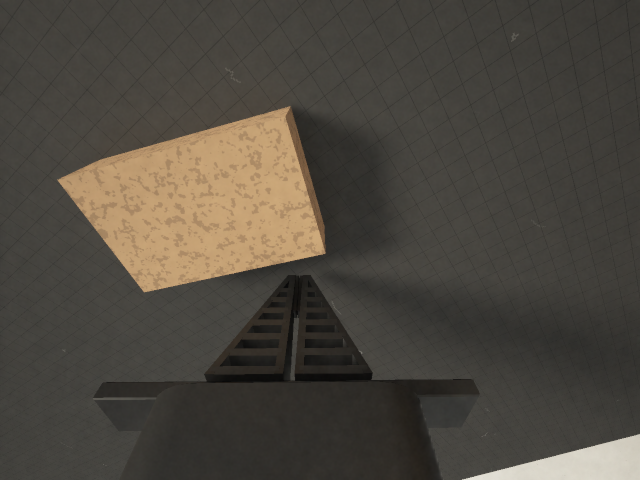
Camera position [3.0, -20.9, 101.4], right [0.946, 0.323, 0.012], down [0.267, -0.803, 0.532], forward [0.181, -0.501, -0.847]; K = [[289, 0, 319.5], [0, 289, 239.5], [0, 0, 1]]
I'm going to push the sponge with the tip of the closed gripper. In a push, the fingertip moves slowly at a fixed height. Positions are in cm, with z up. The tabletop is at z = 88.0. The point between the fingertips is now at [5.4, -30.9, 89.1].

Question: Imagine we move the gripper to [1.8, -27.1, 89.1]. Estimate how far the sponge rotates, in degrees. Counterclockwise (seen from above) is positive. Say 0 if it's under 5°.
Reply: 18

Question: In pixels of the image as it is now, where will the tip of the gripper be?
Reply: [248, 198]
